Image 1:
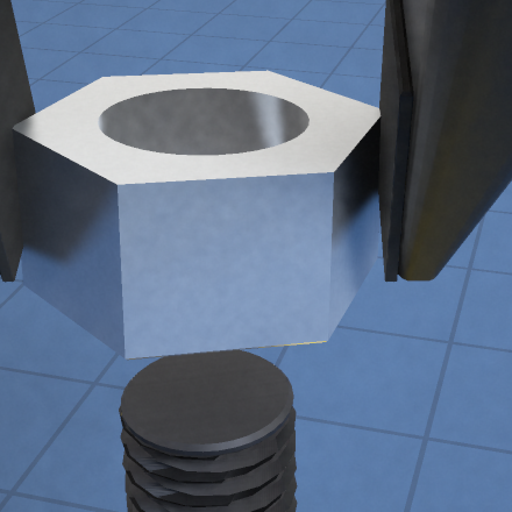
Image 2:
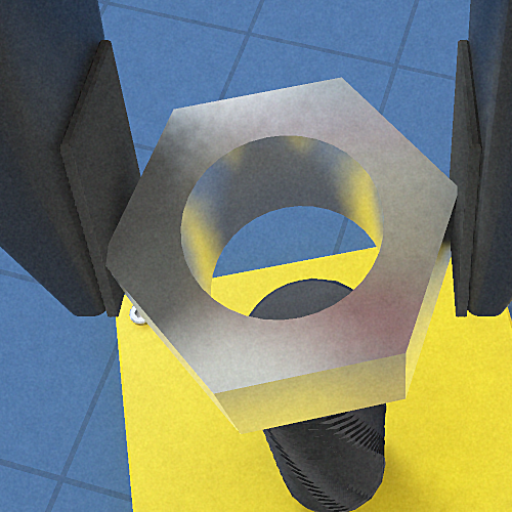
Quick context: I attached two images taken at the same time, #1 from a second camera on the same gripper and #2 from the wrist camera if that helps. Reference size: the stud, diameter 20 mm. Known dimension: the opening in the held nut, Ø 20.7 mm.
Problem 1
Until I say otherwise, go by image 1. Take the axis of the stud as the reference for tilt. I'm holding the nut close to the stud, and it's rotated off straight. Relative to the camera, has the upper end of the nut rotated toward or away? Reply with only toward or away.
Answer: away

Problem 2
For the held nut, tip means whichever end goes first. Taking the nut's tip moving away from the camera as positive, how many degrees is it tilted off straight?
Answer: -2.4°

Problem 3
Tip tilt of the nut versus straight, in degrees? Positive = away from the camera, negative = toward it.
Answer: -2.4°

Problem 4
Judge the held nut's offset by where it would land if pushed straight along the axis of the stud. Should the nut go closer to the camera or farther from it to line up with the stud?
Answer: Farther

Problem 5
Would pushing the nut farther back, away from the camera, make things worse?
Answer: No

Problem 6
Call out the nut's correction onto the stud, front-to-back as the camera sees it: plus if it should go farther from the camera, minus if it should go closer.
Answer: +1.4 mm
